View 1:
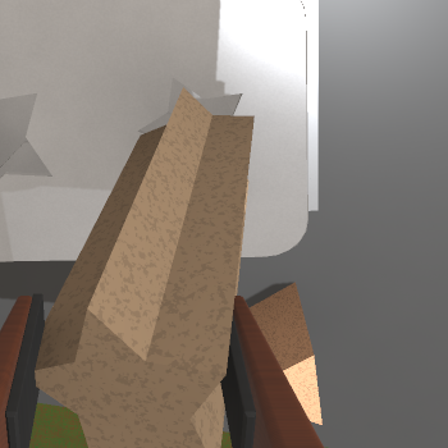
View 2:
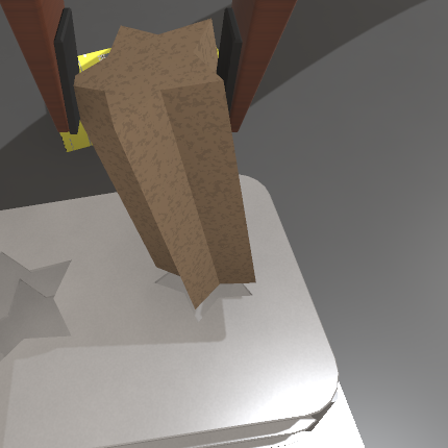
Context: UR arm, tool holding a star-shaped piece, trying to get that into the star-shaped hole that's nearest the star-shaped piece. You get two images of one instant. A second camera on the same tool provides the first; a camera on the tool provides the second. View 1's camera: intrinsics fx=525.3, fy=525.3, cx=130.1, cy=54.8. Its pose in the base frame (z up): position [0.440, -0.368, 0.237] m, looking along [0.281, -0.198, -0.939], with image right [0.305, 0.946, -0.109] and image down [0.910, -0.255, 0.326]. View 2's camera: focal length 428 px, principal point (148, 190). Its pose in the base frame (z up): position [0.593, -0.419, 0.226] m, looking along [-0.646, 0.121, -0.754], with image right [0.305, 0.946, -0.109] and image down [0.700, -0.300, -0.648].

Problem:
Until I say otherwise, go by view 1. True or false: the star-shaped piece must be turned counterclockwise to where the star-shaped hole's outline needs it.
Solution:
True

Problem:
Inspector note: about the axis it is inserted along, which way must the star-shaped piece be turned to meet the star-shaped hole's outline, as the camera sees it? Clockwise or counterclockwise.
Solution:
counterclockwise

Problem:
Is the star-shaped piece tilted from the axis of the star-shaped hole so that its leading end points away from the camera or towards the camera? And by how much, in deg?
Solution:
Towards, 1 degree

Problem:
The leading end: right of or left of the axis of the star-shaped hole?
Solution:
Right

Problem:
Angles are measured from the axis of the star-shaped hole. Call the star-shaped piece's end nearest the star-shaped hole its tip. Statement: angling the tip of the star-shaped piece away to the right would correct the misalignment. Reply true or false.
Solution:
false

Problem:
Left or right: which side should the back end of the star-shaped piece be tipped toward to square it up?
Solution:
Right
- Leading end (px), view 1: (200, 142)
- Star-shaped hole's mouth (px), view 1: (195, 128)
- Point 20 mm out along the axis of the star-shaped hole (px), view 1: (196, 159)
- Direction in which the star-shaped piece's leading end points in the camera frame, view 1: [0.26, -0.34, 0.90]
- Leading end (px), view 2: (207, 260)
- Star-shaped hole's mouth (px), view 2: (204, 274)
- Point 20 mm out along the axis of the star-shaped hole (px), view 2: (203, 245)
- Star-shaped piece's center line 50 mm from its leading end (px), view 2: (179, 171)
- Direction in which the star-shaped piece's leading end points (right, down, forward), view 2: [0.26, 0.61, 0.75]
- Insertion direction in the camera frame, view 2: [0.11, 0.65, 0.75]
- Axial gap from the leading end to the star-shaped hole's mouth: 0.010 m
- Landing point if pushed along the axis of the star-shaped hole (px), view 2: (207, 274)
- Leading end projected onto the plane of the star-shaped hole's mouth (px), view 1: (199, 127)

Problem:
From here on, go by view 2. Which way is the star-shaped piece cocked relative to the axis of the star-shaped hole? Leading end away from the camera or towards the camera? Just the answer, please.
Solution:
Away

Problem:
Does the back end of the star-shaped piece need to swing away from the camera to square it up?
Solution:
Yes
